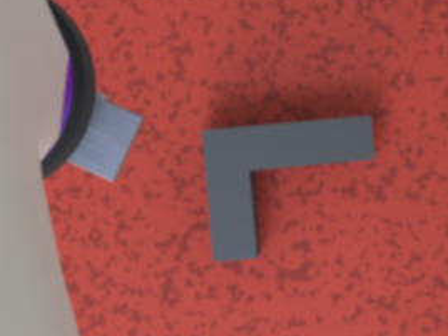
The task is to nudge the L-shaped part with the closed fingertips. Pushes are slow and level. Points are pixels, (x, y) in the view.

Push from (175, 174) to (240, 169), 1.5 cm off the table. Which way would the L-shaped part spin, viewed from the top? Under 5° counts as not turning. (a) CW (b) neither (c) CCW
b
